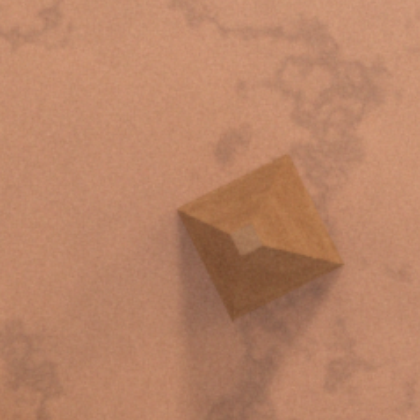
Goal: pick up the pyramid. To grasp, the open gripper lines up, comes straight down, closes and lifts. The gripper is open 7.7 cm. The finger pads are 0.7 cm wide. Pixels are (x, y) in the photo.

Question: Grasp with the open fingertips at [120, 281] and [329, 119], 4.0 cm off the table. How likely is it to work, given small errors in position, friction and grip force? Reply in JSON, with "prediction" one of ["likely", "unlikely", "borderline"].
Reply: {"prediction": "borderline"}
